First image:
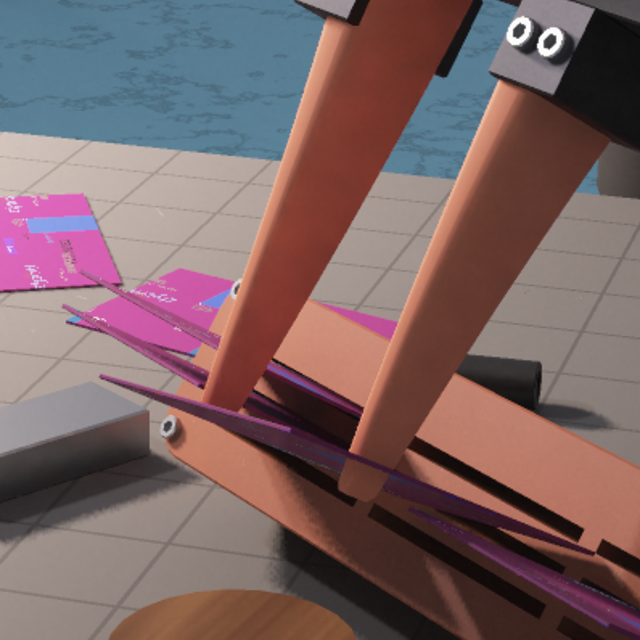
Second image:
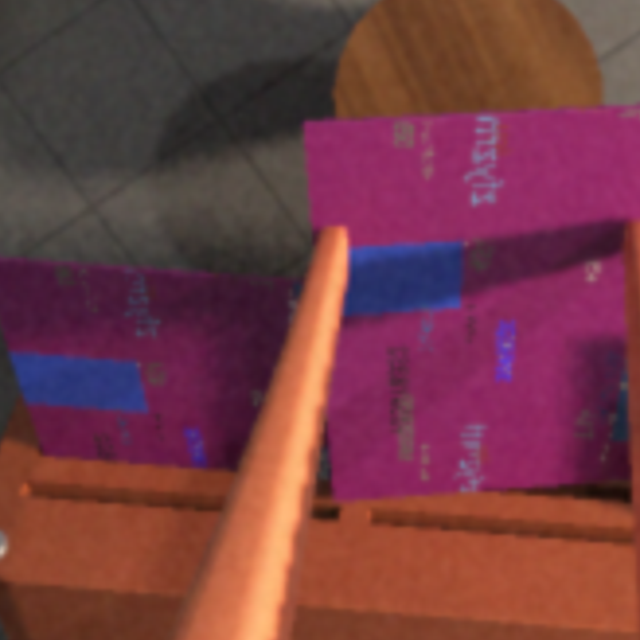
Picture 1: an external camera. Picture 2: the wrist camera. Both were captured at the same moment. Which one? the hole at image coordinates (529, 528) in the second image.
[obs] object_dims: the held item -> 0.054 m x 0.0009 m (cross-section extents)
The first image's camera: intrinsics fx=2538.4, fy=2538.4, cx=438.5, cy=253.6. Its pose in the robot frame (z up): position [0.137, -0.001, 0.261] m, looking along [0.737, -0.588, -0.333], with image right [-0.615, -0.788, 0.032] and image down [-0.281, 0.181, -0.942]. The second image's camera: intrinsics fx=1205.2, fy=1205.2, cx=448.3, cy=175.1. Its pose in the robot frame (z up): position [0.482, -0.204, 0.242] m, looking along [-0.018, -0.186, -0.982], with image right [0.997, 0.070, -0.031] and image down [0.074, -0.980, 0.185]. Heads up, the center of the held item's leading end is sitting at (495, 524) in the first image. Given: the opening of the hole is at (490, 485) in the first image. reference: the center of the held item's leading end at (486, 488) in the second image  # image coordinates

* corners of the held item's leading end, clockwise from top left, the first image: (408, 496), (590, 550), (589, 555), (407, 500)
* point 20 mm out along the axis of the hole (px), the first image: (426, 455)
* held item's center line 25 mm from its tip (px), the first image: (414, 492)
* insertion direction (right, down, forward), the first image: [0.64, 0.36, 0.67]
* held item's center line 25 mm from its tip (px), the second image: (492, 401)
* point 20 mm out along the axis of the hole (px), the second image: (539, 464)
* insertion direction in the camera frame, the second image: [-0.04, 0.72, 0.69]
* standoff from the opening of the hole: 1.7 mm
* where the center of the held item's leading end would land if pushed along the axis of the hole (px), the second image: (485, 494)
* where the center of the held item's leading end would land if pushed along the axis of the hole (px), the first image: (501, 527)

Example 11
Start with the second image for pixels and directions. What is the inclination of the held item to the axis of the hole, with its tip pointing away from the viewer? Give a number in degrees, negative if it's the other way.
-2

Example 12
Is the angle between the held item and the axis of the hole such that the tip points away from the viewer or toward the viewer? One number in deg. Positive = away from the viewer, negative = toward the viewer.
-2

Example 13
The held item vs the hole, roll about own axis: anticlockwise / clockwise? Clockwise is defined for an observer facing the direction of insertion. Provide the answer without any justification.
anticlockwise

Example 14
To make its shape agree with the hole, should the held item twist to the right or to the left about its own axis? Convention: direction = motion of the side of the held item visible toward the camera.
left

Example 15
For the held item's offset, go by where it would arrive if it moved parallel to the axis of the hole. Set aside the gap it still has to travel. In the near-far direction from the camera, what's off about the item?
It's too far from the camera.

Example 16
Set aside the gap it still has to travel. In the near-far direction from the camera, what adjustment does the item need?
Move it nearer the camera.

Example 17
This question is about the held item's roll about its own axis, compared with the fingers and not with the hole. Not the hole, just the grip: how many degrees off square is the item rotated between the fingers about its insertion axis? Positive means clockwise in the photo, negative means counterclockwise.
-9°

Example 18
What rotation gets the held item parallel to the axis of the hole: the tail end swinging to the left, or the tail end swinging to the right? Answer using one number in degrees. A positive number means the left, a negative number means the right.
-2

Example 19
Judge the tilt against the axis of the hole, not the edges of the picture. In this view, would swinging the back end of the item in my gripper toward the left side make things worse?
Yes

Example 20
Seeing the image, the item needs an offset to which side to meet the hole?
The right

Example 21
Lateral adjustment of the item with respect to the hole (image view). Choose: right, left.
Right

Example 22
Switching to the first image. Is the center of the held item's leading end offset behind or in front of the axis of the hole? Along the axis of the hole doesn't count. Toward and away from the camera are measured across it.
in front

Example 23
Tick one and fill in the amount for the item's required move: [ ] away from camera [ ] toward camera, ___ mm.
Away from camera, 7.6 mm

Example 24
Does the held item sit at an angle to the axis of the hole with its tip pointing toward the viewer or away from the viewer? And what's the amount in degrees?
1° away
